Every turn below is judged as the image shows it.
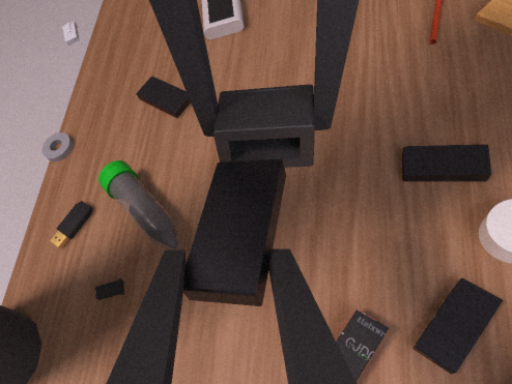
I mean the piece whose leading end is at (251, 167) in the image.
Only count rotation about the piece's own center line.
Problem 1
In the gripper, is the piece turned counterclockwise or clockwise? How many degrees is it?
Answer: Counterclockwise, 16°
